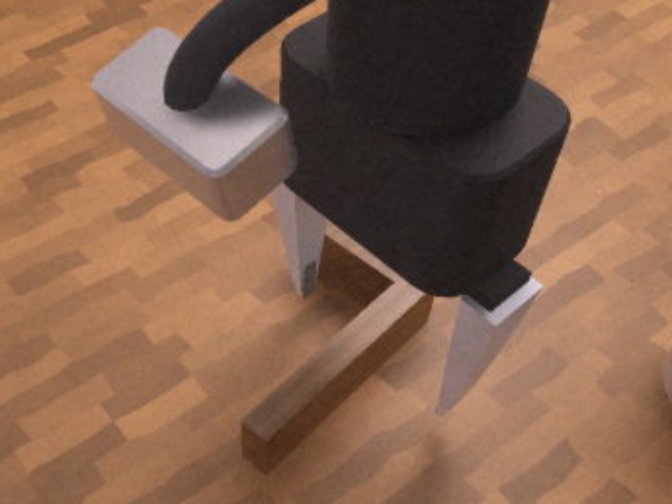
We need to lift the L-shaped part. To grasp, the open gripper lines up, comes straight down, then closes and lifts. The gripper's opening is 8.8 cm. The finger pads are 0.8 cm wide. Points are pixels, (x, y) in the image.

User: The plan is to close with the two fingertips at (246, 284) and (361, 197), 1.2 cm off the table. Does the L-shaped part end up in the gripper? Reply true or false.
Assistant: true
